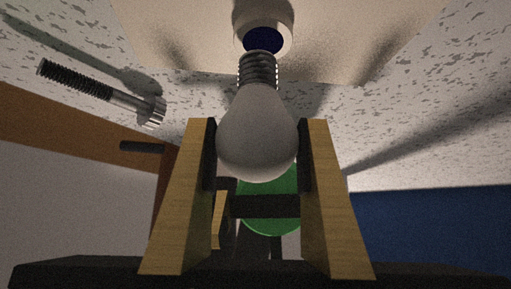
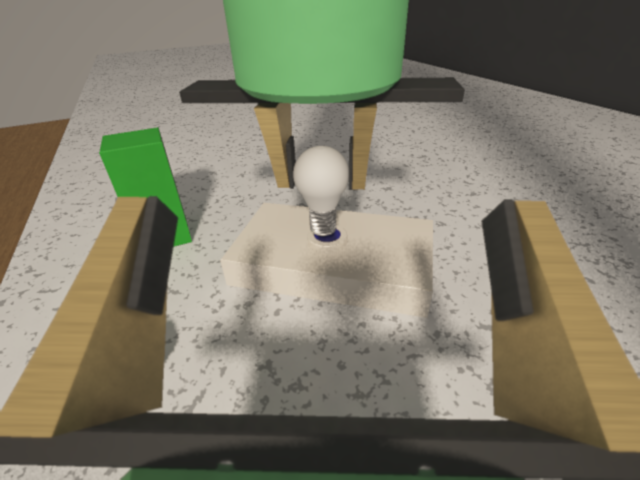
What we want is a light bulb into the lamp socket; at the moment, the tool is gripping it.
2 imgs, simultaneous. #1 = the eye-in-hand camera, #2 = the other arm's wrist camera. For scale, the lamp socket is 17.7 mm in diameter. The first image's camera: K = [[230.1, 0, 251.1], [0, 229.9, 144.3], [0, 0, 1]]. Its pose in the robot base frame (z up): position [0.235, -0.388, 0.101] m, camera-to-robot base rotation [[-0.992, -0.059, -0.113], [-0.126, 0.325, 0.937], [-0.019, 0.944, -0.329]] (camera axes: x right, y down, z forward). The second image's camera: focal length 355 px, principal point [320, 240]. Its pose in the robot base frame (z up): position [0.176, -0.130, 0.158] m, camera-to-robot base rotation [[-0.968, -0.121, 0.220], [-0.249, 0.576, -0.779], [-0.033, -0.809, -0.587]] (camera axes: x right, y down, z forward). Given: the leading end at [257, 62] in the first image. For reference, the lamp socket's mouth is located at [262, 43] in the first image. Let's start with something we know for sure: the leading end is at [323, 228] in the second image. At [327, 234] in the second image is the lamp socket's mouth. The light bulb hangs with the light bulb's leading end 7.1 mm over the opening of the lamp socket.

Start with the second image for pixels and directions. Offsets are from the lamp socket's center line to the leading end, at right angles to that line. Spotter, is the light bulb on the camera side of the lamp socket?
Yes
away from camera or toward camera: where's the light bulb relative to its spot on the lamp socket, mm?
toward camera, 3.2 mm
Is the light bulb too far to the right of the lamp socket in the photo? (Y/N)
N
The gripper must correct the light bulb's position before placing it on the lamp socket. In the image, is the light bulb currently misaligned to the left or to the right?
To the left
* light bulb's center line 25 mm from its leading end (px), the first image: [257, 114]
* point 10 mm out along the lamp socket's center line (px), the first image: [262, 62]
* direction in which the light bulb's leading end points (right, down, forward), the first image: [0.02, -0.94, 0.33]
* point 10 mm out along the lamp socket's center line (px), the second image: [327, 221]
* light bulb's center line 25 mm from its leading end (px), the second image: [322, 192]
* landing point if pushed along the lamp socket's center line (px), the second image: [323, 237]
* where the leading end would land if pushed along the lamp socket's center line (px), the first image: [257, 49]
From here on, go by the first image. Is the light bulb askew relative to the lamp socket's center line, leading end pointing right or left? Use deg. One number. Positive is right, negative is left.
0
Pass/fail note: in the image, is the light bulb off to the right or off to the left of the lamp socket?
Off to the left
